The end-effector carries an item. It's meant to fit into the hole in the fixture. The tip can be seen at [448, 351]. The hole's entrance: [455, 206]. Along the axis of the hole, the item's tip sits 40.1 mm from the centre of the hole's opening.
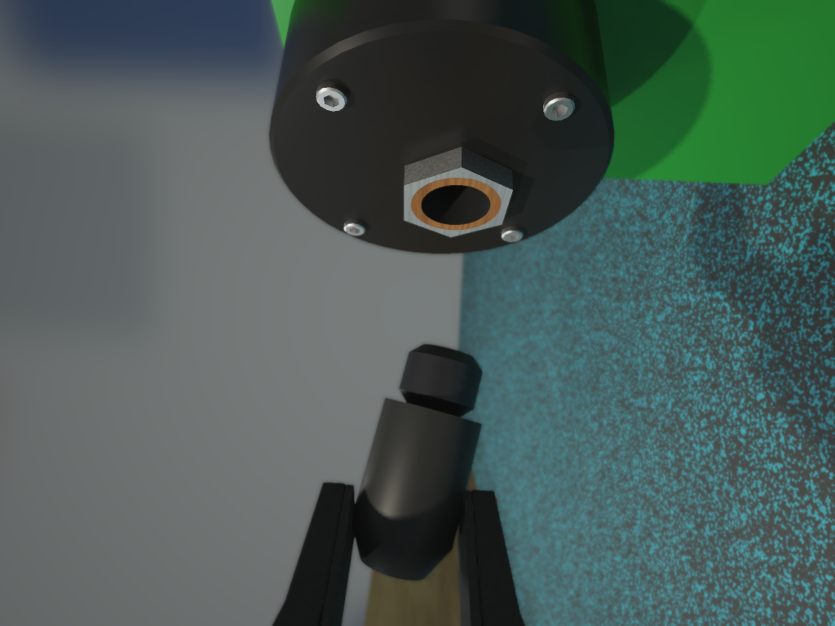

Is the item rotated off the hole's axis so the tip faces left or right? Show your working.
Tip at [448, 351]
30 mm back along its center line: [414, 481]
If it were straight, that would be at [446, 487]
The difference has a component of 32.7 px left
At about 4.63 px/mm, that's 32.7 / 4.63 = 7.1 mm
Its back end leans asin(7.1 / 30) = 14° that way, so its tip points right
Answer: right
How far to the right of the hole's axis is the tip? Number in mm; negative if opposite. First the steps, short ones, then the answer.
Tip at [448, 351], hole at [455, 206]
Gap along the axis ≈ 40.1 mm
Pushed straight in, it lands at [450, 206]
Its miss has a component of 5.3 px left
Scale that way ≈ 3.81 px/mm
Offset = 5.3 / 3.81 = 1.4 mm
Answer: -1.4
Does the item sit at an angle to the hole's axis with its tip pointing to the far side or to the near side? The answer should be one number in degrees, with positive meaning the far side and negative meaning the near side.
-10
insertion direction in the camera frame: [0.04, -0.92, 0.38]
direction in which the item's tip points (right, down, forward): [0.26, -0.95, 0.19]
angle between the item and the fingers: 48°
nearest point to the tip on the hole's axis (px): [454, 351]
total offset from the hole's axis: 1.4 mm
